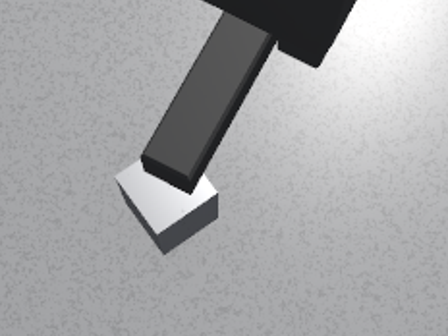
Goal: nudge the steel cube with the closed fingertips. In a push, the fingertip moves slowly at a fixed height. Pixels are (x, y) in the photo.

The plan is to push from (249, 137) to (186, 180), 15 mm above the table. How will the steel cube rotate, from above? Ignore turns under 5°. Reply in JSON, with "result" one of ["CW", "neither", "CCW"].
{"result": "neither"}
